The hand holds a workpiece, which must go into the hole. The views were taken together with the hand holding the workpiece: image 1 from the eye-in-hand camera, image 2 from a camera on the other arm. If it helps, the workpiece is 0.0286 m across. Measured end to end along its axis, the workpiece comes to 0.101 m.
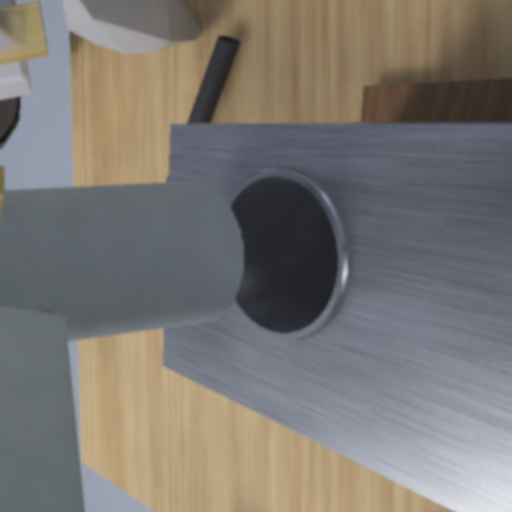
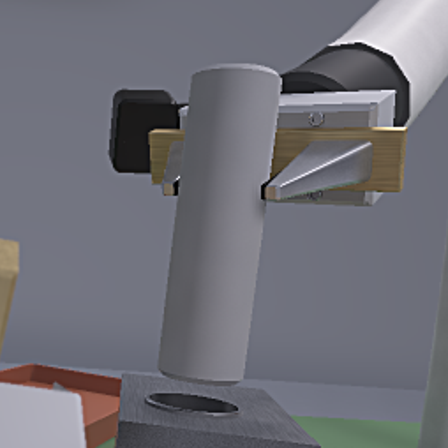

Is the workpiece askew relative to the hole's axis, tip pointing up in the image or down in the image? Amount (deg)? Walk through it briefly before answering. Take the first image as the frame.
Tip at [201, 251]
30 mm back along its center line: [72, 263]
If it were straight, that would be at [72, 263]
The difference has a component of 0.0 px down in the image
At about 5.36 px/mm, that's 0.0 / 5.36 = 0.0 mm
Its rear end leans asin(0.0 / 30) = 0° that way
Final answer: 0°
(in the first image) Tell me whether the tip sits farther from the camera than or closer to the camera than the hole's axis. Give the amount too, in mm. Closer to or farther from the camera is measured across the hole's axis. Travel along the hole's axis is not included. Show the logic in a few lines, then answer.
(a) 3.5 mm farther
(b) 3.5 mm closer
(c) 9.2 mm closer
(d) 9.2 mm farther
The first image: tip at [201, 251], hole at [274, 254]
The second image: tip at [199, 378], hole at [193, 402]
Let g be the gap along the axis, d the offset away from the first image's camera, and s the offset downward in the first image
s ≈ -2.2 mm
In the first image it looks 13.6 mm out along the axis: 0.72 g + 0.69 d + 0.01 s = 13.6
In the second image it looks 8.2 mm out along the axis: 0.98 g - 0.17 d + 0.06 s = 8.2
Solving: g = 10.1 mm, d = 9.2 mm
Final answer: d
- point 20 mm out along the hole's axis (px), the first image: [191, 263]
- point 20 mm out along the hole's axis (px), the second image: [200, 346]
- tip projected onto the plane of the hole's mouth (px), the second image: [195, 407]
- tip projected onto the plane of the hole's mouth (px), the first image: [240, 247]
